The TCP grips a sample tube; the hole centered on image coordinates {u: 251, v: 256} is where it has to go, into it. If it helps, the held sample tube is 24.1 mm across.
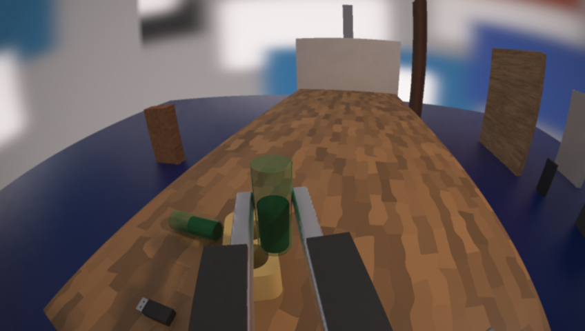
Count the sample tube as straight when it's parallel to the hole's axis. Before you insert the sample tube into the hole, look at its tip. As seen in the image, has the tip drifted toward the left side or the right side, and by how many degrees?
The left side, 2.7 degrees
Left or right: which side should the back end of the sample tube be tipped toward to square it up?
Left
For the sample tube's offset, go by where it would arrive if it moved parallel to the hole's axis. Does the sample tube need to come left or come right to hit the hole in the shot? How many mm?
Left, 18.8 mm
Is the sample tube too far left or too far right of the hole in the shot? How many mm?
Right, 18.8 mm
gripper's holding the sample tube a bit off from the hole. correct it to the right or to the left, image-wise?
to the left
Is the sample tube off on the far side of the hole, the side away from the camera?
No
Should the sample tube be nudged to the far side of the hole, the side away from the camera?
Yes
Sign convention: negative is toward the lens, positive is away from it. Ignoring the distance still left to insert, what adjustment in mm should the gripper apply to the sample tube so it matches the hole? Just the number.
10.3
